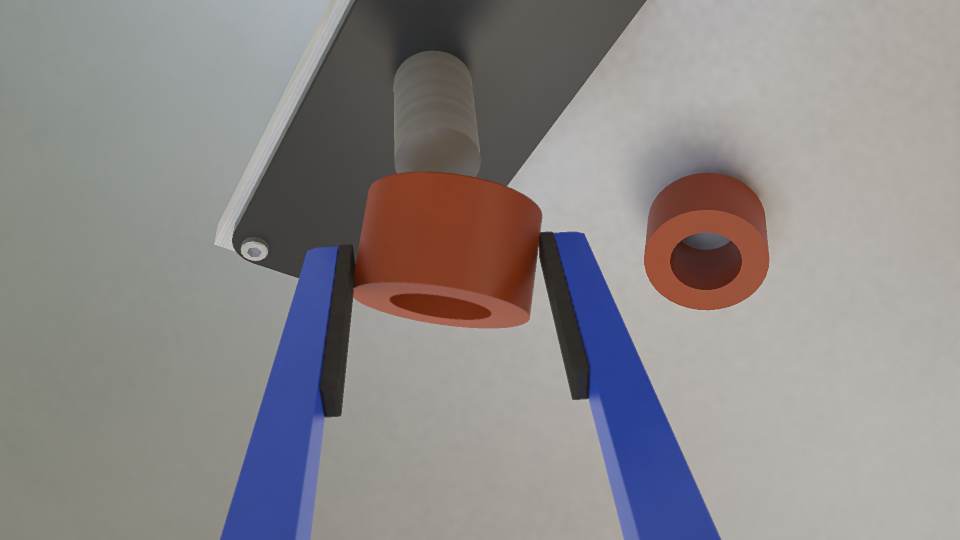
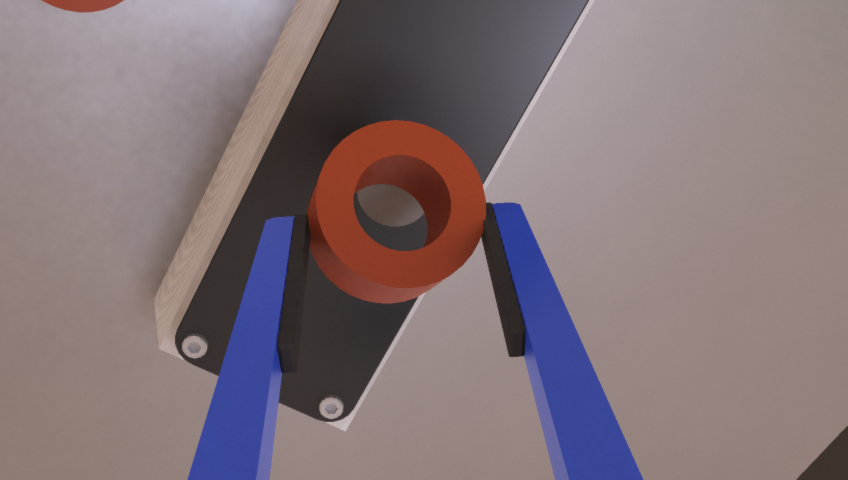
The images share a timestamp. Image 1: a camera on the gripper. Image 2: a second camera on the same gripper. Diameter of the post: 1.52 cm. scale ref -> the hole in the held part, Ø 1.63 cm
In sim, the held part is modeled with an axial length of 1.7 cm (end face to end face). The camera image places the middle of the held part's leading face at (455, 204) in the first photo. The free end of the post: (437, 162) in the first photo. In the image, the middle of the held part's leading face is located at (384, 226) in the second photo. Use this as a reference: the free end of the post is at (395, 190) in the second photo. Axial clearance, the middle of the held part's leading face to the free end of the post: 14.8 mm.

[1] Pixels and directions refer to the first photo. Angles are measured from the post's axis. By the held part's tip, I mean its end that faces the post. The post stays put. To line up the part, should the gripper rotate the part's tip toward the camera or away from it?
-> Rotate the tip 30° away from the camera.

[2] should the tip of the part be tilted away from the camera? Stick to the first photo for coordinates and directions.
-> yes

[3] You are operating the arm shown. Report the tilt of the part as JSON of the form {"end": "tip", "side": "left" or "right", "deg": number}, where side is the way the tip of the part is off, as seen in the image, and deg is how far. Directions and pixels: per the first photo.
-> {"end": "tip", "side": "right", "deg": 12}

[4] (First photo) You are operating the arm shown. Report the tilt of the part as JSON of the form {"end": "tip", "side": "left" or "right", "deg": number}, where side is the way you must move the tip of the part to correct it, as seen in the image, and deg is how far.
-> {"end": "tip", "side": "left", "deg": 12}

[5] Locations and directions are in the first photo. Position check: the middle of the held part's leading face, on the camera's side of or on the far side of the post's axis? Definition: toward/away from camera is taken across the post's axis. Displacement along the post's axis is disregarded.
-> camera's side
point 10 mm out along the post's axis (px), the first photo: (440, 199)
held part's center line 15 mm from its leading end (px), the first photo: (442, 293)
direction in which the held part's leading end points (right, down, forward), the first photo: [0.13, -0.96, 0.25]
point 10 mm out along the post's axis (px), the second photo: (396, 203)
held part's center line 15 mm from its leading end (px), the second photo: (400, 205)
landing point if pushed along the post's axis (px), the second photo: (383, 204)
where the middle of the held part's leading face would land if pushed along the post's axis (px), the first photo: (451, 148)
